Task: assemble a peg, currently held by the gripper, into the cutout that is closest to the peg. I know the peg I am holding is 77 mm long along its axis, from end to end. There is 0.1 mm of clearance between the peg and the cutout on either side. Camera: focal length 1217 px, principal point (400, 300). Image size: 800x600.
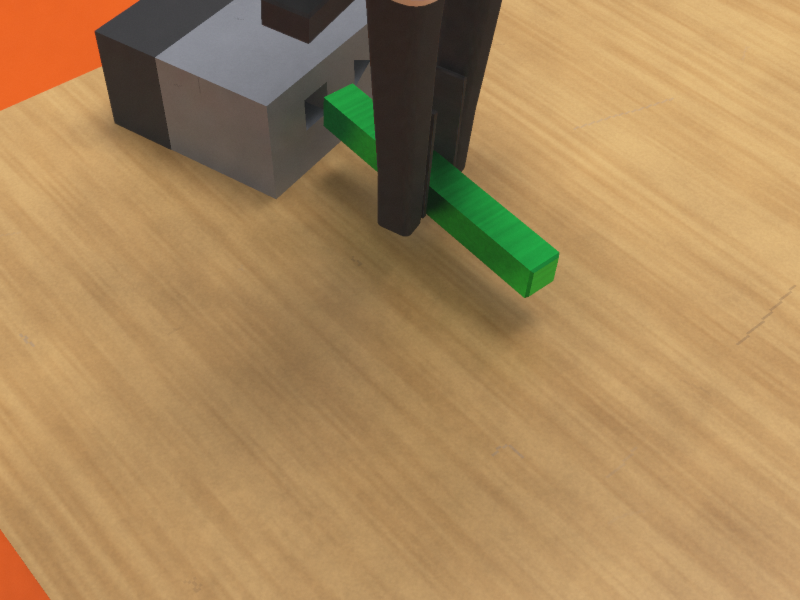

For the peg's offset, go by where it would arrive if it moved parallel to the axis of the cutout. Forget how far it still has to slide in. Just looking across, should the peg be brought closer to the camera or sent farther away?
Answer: farther away
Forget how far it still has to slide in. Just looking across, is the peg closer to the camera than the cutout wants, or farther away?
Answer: closer
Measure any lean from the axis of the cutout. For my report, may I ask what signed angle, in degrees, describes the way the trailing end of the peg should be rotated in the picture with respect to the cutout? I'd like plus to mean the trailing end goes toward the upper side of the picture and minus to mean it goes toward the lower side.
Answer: +14°
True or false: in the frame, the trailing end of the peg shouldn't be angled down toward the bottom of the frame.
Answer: True
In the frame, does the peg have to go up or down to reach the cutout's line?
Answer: It has to go down in the frame.
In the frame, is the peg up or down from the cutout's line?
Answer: It's up from the line in the frame.
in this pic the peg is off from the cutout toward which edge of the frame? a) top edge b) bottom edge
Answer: a
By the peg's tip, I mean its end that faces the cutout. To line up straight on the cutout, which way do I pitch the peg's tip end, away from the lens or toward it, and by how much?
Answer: Toward the lens, 8°
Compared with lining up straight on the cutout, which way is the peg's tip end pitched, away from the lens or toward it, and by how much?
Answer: Away from the lens, 8°
